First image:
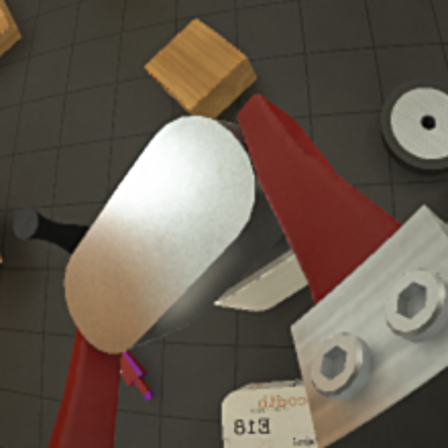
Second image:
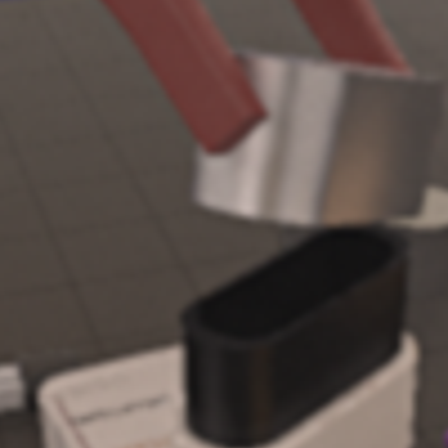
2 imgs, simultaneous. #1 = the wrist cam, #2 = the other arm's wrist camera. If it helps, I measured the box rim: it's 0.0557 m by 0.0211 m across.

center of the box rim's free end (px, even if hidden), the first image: [239, 217]
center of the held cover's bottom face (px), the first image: [210, 235]
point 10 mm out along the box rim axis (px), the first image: [229, 208]
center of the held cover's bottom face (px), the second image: [311, 207]
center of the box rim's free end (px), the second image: [299, 280]
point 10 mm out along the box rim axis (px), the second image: [299, 233]
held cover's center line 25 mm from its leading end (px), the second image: [336, 71]
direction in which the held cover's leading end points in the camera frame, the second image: [-0.15, 0.94, 0.32]
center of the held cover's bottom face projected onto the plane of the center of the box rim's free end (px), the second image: [310, 260]
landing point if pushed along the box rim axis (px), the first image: [222, 243]
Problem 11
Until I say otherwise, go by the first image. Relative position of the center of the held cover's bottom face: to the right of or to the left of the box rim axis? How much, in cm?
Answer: left, 0.50 cm
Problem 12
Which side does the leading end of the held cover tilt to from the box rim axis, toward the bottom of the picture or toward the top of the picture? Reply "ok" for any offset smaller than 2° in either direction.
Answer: up
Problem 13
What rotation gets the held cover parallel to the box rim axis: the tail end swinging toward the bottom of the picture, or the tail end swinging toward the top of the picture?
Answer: up
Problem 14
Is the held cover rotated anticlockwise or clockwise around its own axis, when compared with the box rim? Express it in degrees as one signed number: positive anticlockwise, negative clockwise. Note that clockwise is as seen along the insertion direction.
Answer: +7
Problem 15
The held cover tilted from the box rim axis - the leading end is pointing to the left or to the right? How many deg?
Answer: right, 16°
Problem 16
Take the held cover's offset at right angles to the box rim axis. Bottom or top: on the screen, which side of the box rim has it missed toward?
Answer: bottom
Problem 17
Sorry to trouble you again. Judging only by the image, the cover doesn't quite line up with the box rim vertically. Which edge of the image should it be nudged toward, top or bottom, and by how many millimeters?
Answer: Top, 6.8 mm
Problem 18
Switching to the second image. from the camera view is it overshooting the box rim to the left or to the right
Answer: to the right
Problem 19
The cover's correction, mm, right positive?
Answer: -2.1 mm
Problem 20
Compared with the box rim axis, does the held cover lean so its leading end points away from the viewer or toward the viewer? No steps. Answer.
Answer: toward
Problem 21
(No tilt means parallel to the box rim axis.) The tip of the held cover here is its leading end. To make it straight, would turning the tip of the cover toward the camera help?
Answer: No
